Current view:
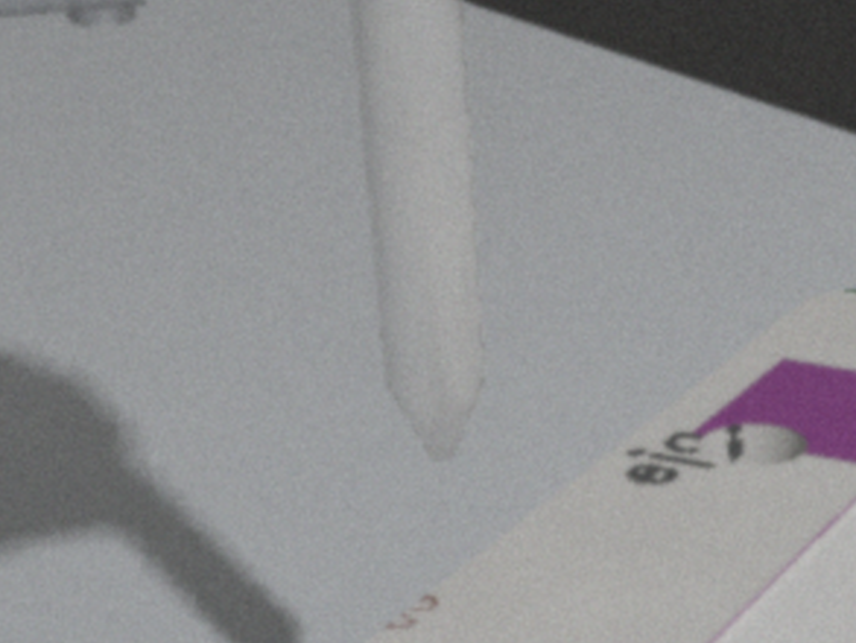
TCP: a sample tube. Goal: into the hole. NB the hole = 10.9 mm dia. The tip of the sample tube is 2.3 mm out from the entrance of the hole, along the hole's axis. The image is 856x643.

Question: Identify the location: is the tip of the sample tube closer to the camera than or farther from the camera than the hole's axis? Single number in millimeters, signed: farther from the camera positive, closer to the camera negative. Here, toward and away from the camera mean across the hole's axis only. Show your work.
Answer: Tip at (441, 455), hole at (753, 444)
Gap along the axis ≈ 2.3 mm
Pushed straight in, it lands at (443, 478)
Its miss has a component of 23.1 px closer to the camera
Scale that way ≈ 4.17 px/mm
Offset = 23.1 / 4.17 = 5.5 mm
So: -5.5
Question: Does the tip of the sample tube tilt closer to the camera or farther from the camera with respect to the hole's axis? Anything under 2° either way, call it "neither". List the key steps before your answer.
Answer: If it were straight, the sample tube would be seen about 67° from end-on
It's seen about 60° from end-on
Its rear end leans 67 - 60 = 7° closer to the camera, so its tip points farther from the camera
So: Farther
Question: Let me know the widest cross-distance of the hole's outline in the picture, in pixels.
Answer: 111 px
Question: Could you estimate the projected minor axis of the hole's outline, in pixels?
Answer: 44 px
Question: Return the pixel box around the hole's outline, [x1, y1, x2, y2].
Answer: [697, 422, 808, 466]
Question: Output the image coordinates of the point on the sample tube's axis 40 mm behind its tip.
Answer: (408, 31)
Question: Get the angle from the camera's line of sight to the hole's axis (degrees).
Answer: 67°
